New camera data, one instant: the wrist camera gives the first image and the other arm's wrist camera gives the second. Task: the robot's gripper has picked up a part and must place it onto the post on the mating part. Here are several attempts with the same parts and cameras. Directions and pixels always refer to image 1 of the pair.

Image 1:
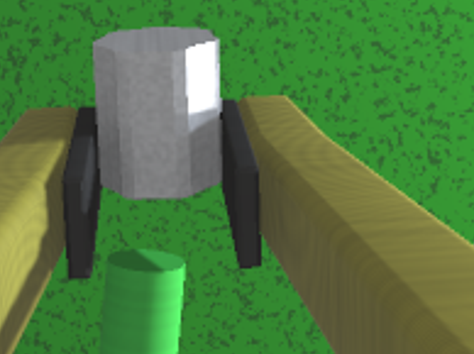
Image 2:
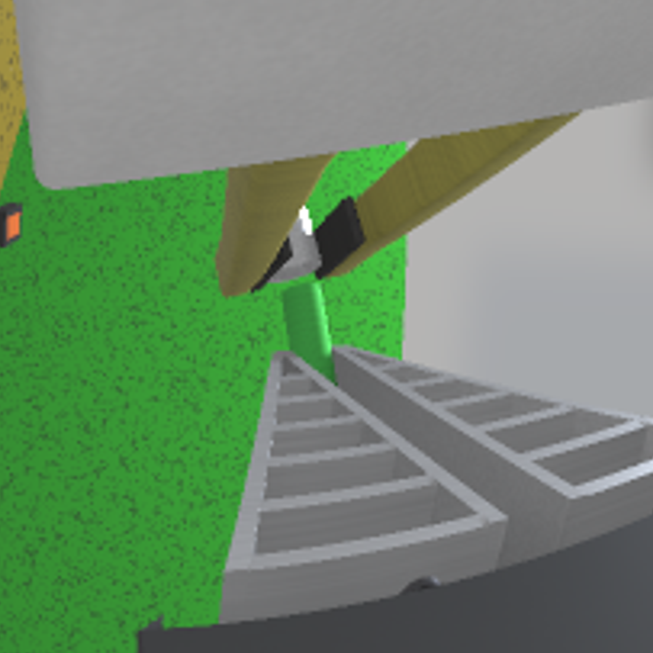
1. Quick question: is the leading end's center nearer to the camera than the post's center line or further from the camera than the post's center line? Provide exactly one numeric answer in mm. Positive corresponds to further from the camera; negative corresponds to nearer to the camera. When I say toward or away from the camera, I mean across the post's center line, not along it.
7.6
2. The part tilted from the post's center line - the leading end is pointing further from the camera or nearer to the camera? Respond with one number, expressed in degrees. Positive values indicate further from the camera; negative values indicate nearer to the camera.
8
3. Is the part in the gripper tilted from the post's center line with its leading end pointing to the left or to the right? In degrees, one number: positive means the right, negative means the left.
7
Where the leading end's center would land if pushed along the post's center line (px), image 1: x=157, y=243
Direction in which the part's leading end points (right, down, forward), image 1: [0.03, 0.98, 0.17]

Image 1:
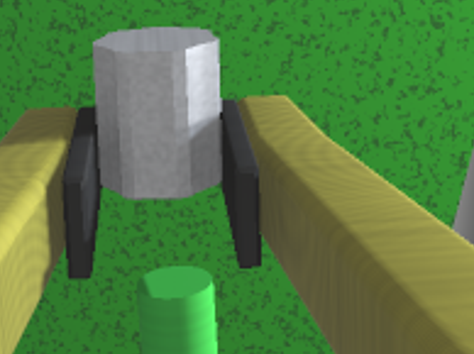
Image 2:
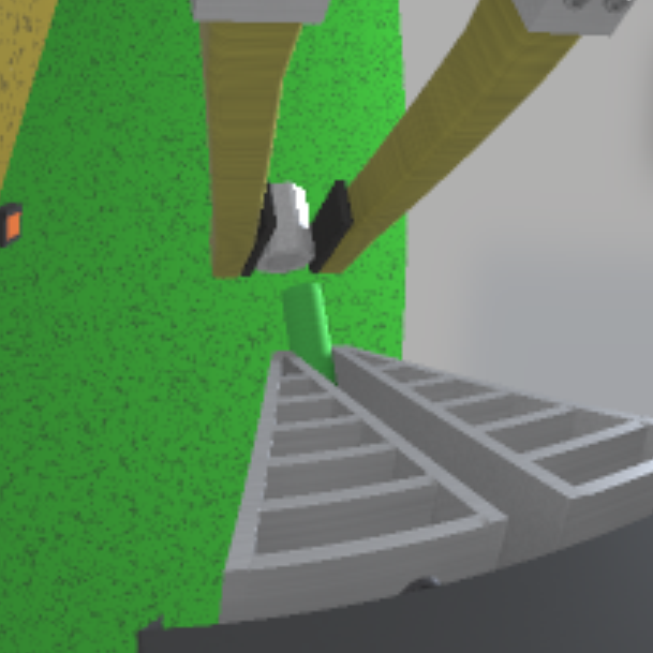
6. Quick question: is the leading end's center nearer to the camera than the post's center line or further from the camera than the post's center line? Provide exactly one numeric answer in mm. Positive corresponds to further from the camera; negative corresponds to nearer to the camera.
6.3
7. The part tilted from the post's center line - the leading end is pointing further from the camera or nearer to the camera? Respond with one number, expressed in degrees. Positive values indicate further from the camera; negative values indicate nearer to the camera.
1
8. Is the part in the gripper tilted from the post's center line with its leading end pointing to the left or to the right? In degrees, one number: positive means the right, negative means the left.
-1
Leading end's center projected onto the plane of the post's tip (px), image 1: x=168, y=260
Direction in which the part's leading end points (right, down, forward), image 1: [0.03, 0.98, 0.17]
